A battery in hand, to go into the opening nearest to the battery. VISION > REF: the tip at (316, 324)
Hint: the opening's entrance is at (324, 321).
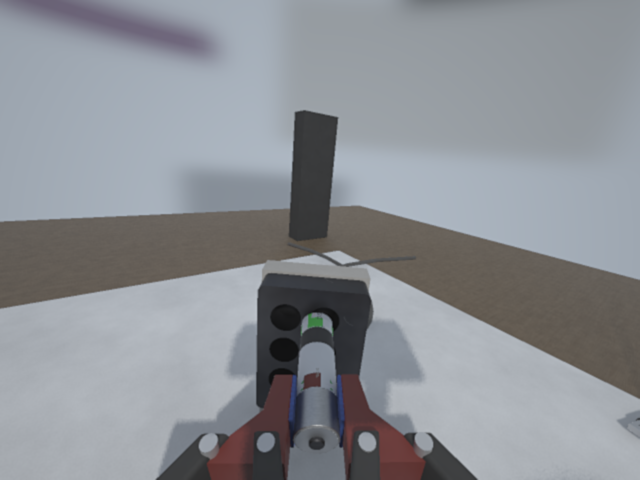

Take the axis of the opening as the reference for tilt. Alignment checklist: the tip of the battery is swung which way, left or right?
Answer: left
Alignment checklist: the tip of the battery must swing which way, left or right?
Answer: right
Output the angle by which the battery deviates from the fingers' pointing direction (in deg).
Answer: 0
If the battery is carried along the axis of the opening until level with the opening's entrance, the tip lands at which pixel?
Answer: (317, 319)
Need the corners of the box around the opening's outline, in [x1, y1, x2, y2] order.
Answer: [308, 307, 339, 334]
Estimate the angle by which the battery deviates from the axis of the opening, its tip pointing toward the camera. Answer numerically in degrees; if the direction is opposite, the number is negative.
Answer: +7
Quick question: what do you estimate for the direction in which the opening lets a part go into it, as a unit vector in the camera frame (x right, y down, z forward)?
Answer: [0.02, -0.29, 0.96]
